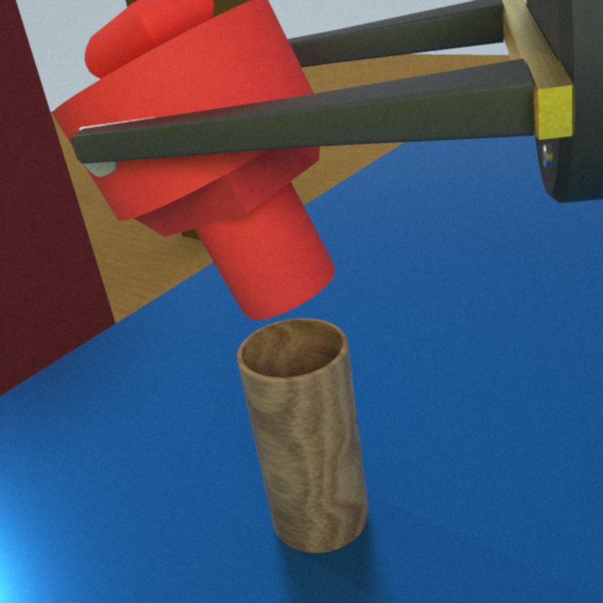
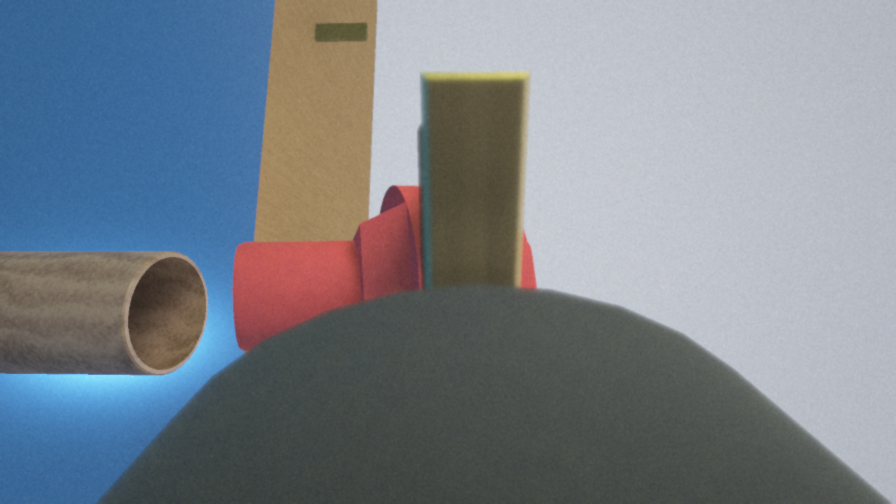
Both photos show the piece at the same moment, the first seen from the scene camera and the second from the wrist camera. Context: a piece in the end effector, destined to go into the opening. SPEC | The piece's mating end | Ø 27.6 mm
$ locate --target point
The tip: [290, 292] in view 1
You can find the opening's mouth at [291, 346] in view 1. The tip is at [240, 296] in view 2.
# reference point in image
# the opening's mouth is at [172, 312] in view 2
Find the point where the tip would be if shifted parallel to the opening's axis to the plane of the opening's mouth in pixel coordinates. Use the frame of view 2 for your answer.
[156, 296]
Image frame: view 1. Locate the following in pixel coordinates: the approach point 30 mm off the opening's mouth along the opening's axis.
[276, 255]
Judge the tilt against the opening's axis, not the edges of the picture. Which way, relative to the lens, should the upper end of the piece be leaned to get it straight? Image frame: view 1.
Toward the lens
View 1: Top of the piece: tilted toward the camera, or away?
Away
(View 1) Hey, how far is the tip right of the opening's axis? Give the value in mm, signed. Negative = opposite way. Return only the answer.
2.2
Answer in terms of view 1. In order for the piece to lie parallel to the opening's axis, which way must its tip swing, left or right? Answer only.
Left
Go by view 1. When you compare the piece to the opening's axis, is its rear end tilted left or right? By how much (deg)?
19° left
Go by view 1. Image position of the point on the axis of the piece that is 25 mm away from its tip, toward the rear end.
[246, 211]
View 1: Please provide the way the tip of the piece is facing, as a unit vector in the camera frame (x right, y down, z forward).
[0.46, 0.83, 0.31]
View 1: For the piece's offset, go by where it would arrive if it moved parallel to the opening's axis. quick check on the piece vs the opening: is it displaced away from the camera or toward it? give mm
toward the camera, 7.4 mm
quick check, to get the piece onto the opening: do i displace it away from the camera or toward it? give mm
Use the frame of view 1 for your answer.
away from the camera, 7.4 mm
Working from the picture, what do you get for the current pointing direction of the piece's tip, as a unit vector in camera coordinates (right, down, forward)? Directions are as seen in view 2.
[-0.94, 0.03, -0.33]
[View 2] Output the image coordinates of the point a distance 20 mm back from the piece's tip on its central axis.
[322, 292]
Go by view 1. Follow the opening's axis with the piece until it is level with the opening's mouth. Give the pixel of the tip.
[301, 359]
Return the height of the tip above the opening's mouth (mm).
22.0
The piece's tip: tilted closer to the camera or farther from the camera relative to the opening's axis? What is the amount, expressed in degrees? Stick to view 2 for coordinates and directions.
21° closer
